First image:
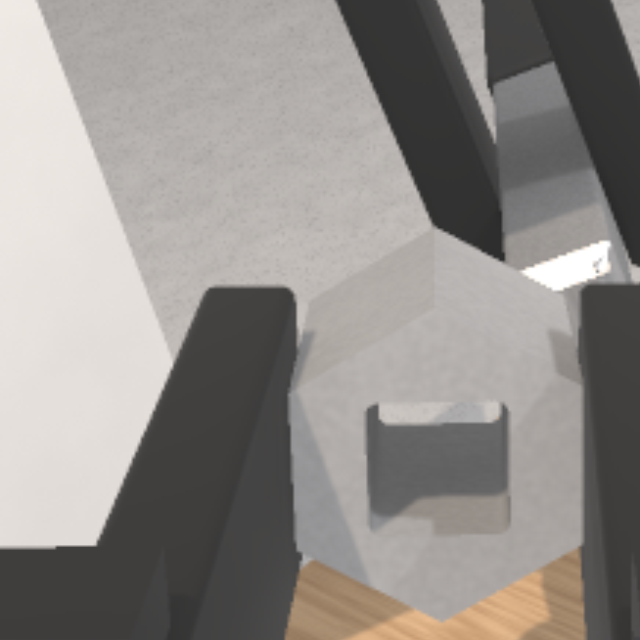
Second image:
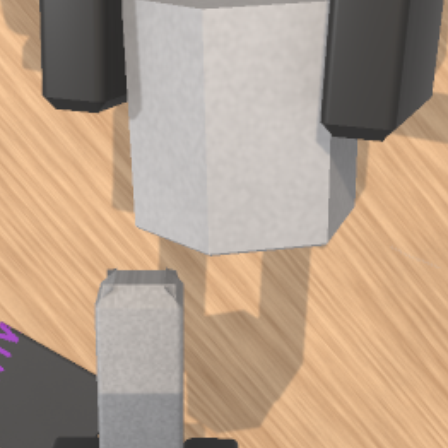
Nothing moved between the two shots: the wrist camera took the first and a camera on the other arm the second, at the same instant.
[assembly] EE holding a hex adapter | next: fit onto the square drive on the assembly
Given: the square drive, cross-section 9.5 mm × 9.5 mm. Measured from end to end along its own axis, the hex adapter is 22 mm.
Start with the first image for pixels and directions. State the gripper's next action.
Swing the hex adapter's rear end 4.9° further from the camera, pivoting on its leading end. Roll it 20.2° anticlockwise, as seen from its rear end. Move the hex adapter 11.7 mm to the right and 0.5 mm nearer to the camera. Then slide it straight on.
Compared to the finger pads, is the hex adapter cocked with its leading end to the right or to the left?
left
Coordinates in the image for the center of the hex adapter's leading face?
(438, 365)
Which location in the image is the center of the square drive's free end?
(577, 315)
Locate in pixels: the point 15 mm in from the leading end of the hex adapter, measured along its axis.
(438, 431)
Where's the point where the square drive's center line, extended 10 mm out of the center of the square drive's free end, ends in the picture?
(584, 363)
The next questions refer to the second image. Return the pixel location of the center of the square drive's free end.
(140, 277)
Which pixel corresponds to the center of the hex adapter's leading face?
(246, 218)
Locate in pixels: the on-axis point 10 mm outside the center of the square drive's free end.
(138, 186)
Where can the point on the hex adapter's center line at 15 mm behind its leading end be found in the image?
(245, 70)
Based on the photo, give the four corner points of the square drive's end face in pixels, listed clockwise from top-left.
(107, 266), (176, 267), (175, 288), (102, 287)
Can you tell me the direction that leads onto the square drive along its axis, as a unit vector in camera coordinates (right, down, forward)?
[0.00, 0.90, 0.43]
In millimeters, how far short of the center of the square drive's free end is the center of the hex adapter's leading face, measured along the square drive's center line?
7.3 mm
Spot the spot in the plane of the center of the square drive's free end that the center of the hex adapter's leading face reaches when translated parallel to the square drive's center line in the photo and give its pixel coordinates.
(244, 286)
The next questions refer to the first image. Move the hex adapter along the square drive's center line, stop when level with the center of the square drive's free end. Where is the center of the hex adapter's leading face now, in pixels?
(439, 331)
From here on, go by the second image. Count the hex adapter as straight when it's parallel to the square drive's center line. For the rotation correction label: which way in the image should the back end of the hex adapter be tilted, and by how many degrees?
Right, 2.3°
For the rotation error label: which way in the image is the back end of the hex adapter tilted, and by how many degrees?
Left, 2.3°
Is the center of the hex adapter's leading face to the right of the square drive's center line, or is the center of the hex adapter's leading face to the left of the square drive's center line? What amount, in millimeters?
11.3 mm right
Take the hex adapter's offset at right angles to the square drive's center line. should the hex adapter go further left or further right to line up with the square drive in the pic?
further left
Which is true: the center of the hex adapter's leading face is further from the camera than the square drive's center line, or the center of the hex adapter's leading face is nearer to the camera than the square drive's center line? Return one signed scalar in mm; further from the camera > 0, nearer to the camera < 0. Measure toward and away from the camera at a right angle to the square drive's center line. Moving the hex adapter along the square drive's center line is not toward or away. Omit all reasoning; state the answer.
-3.0
